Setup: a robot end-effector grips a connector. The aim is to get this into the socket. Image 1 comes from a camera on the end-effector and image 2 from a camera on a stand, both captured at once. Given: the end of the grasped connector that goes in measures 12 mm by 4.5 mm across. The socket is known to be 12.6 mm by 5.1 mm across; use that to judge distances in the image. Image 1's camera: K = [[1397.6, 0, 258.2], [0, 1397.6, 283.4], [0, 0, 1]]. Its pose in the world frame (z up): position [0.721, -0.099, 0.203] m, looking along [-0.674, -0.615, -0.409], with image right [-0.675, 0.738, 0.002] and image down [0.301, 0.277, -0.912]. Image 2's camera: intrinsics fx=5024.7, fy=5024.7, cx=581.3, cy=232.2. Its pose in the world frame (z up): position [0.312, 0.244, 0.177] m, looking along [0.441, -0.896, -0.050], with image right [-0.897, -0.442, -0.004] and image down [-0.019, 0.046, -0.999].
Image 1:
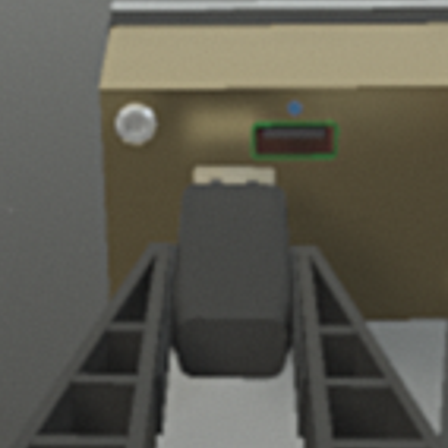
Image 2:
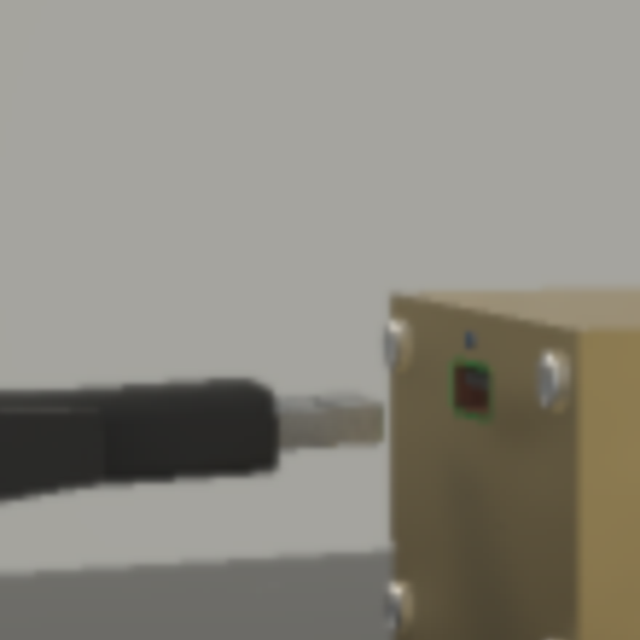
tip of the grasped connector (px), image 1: (234, 180)
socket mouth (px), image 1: (294, 140)
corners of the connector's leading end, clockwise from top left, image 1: (194, 166), (273, 167), (273, 194), (194, 193)
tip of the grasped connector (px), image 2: (370, 417)
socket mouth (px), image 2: (471, 389)
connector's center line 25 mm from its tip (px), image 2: (146, 433)
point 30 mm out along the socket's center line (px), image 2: (202, 398)
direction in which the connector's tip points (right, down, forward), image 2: [0.96, -0.06, 0.29]
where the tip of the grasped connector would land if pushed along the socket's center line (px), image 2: (444, 414)
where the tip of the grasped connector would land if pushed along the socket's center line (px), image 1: (232, 162)

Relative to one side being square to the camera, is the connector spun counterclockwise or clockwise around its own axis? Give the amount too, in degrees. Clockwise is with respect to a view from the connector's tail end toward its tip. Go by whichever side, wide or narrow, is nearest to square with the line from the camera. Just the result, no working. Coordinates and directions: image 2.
clockwise, 7 deg

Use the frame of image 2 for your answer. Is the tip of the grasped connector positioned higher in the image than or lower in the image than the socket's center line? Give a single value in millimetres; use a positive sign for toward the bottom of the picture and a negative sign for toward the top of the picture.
2.6

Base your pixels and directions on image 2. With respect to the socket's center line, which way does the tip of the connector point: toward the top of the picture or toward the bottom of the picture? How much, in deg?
up, 2 deg

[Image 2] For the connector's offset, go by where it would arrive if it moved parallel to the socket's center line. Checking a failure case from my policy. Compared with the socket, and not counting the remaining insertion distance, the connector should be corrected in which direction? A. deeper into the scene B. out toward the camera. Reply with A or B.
B

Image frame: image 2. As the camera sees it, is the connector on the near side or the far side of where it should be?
the far side
